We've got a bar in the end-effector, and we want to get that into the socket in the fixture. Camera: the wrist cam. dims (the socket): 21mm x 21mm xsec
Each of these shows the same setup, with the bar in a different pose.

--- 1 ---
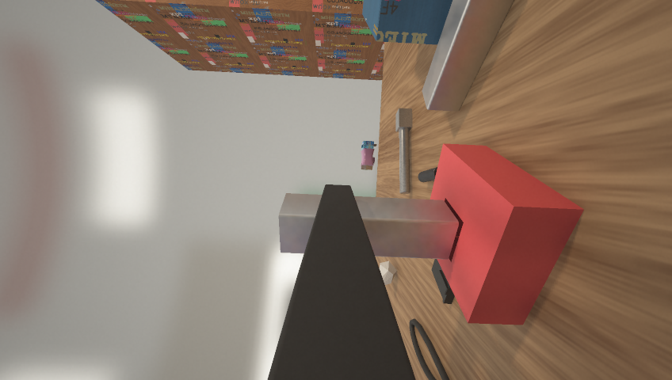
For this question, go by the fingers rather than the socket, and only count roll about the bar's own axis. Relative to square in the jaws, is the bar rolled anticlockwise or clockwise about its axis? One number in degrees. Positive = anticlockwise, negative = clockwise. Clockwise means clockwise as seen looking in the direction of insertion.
0

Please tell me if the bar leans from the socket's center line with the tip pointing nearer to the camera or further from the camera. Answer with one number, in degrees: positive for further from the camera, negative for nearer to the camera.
0

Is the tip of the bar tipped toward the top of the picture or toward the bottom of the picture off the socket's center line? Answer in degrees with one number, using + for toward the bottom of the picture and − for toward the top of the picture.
0

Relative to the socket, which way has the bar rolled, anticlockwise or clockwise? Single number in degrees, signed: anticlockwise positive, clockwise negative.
0
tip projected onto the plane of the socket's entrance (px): (448, 228)
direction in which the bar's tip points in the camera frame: [1.00, 0.04, 0.02]

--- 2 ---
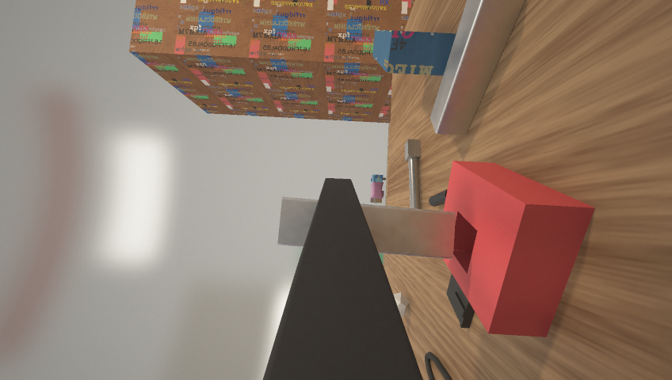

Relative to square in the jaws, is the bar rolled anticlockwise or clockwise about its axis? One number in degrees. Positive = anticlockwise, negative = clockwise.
30

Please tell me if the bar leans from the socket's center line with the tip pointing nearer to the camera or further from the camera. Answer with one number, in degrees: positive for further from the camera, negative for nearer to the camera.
3

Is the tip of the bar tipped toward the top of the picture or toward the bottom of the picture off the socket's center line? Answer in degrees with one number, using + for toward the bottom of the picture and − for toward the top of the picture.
2

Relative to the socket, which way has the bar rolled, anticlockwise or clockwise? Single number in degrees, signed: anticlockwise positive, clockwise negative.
22
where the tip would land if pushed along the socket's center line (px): (463, 234)
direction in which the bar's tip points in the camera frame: [1.00, 0.09, 0.03]

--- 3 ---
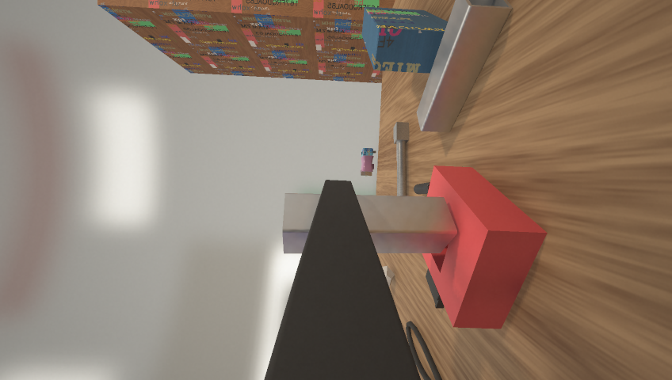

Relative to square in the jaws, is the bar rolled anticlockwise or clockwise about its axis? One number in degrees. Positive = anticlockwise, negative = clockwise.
-23

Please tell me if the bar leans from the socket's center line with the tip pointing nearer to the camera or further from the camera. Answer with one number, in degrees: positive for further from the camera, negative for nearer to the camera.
6

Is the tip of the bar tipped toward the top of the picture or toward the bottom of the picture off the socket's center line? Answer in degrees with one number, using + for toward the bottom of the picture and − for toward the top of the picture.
-2

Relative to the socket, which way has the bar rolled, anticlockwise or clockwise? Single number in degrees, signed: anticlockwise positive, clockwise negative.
-23
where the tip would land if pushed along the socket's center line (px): (447, 225)
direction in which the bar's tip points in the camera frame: [0.99, 0.03, 0.13]

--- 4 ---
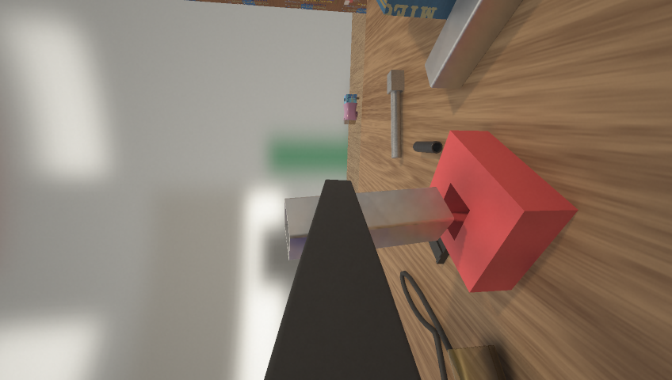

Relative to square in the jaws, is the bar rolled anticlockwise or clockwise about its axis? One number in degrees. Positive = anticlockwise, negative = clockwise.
-23

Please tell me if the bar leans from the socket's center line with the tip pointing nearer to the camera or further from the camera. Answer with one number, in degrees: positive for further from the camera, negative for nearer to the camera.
7

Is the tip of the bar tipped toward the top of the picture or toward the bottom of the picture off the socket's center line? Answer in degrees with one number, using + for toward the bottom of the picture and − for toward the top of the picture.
-4

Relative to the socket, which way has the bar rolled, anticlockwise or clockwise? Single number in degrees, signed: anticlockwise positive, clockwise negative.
-11
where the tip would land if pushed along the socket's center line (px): (455, 213)
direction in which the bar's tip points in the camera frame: [0.97, -0.07, 0.25]

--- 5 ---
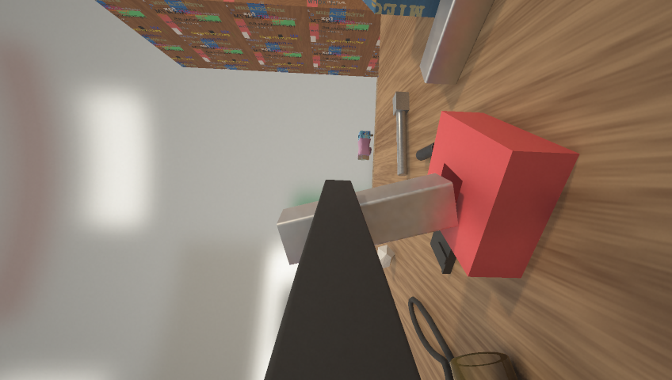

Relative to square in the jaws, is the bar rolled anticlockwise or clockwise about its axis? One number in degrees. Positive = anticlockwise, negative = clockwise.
12

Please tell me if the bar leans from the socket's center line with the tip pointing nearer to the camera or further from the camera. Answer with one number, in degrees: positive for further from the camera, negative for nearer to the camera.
-4

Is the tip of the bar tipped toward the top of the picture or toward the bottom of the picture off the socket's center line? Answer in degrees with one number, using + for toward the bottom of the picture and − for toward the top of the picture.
-16

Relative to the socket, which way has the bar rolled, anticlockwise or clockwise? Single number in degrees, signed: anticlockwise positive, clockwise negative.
12
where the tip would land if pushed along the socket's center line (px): (452, 198)
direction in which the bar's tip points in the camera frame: [0.97, -0.23, -0.03]

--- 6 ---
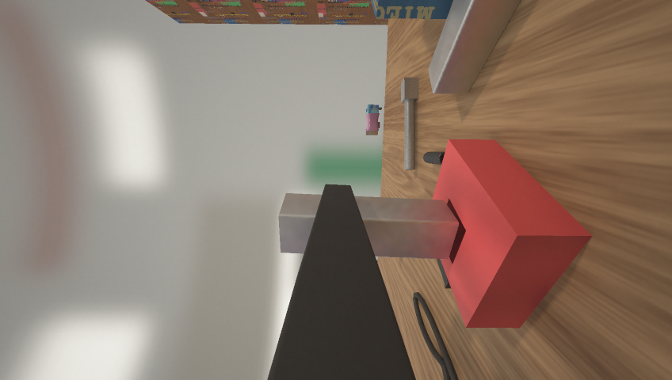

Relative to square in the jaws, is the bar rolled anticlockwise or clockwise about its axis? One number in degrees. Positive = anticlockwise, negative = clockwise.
-1

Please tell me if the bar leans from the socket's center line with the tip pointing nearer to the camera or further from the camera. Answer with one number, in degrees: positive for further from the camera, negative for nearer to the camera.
2

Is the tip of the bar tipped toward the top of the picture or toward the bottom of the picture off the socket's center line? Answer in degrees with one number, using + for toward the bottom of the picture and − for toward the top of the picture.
2

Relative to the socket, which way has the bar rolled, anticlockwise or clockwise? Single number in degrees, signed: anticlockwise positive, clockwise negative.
9
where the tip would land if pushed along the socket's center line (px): (449, 228)
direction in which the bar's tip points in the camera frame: [1.00, 0.04, 0.02]

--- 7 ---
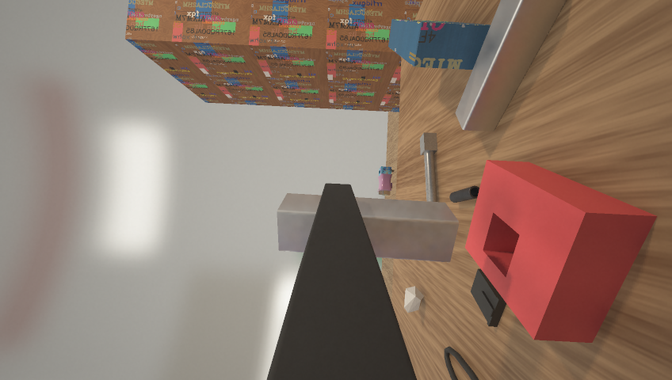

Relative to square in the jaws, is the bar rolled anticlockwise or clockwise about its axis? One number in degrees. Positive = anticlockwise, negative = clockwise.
5

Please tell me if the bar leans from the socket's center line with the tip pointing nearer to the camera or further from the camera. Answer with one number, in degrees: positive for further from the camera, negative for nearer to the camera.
-2

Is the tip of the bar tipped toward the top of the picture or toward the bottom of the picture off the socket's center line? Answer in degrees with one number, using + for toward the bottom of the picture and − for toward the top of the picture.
1

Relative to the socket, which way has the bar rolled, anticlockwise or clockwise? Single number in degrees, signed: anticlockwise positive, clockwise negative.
-1
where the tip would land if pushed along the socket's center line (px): (502, 234)
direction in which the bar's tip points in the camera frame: [1.00, 0.06, -0.04]

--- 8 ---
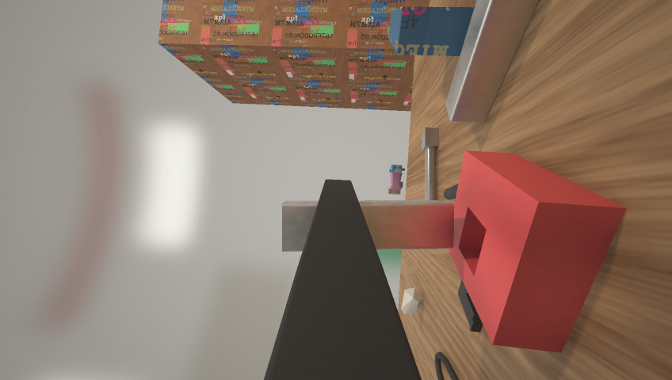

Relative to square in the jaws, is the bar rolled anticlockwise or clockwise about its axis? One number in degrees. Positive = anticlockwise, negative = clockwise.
26

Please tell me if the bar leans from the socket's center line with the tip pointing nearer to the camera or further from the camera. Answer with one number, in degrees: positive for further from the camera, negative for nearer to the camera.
11

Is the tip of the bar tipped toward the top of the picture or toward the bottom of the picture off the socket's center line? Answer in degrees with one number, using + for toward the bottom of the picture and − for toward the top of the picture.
-5

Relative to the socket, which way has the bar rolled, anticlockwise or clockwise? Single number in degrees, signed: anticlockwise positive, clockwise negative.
20
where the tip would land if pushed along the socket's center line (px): (460, 224)
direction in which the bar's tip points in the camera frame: [1.00, 0.00, 0.10]
